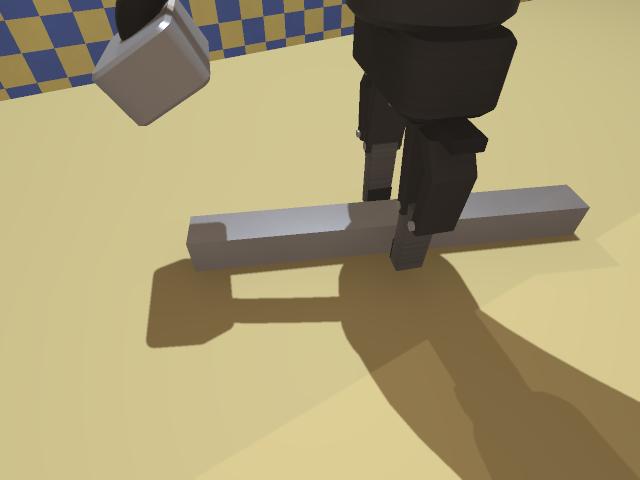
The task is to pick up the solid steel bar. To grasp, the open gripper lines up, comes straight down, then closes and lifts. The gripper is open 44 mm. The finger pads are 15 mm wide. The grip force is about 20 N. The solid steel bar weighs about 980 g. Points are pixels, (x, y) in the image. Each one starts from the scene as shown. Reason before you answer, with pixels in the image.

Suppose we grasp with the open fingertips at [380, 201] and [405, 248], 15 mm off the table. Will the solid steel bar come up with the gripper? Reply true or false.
Way in: clear.
The fingers overlap it by 7 mm from their tips.
Width at the pads: 24 mm
Once gripped, the pads press on it head-on.
Weight: about 980 g
Center of mass: [390, 225], 0 mm horizontally from the middle of where it's gripped
The pads can hold that.
Answer: true

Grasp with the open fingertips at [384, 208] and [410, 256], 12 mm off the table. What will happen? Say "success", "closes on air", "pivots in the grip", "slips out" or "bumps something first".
Way in: clear.
The fingers overlap it by 11 mm from their tips.
Width at the pads: 23 mm
Once gripped, the pads press on it head-on.
Weight: about 980 g
Center of mass: [390, 225], 2 mm horizontally from the middle of where it's gripped
The pads can hold that.
Answer: success

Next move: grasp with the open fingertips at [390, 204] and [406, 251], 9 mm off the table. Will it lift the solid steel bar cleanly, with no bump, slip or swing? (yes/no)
Way in: clear.
The fingers overlap it by 13 mm from their tips.
Width at the pads: 24 mm
Once gripped, the pads press on it head-on.
Weight: about 980 g
Center of mass: [390, 225], 5 mm horizontally from the middle of where it's gripped
The pads can hold that.
Answer: yes

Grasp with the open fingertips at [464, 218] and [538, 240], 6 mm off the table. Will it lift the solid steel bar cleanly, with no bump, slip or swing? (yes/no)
Way in: a finger hits the solid steel bar at [472, 193].
Answer: no

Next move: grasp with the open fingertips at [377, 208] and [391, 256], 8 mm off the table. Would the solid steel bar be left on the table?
Way in: clear.
The fingers overlap it by 15 mm from their tips.
Width at the pads: 23 mm
Once gripped, the pads press on it head-on.
Weight: about 980 g
Center of mass: [390, 225], 3 mm horizontally from the middle of where it's gripped
The pads can hold that.
Answer: No

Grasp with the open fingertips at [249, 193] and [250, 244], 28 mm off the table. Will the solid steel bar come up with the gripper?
Way in: clear.
Between the pads: nothing. They close 6 mm short of it.
Answer: No

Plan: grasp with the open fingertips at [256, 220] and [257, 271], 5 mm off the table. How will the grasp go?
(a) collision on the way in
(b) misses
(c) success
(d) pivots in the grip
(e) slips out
Way in: clear.
The fingers overlap it by 17 mm from their tips.
Width at the pads: 23 mm
Once gripped, the pads press on it head-on.
Weight: about 980 g
Center of mass: [390, 225], 82 mm horizontally from the middle of where it's gripped
That's more twist than the pads can resist.
Answer: d
